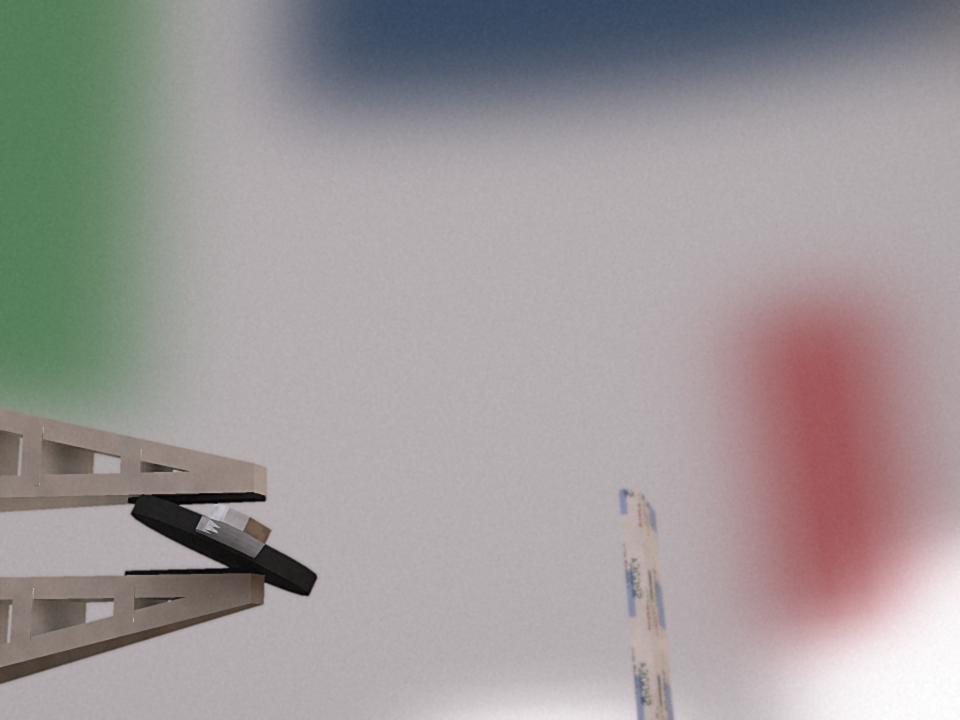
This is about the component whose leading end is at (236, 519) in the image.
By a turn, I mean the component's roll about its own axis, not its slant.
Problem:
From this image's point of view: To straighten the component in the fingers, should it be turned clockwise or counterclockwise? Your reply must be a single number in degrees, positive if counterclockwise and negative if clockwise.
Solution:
+24
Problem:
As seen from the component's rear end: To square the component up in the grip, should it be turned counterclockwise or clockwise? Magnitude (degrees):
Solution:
24° clockwise
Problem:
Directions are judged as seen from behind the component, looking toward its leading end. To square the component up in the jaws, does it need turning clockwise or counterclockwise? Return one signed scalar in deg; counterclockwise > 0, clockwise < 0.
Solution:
-24
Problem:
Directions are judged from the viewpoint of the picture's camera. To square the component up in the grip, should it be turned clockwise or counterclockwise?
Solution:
Counterclockwise
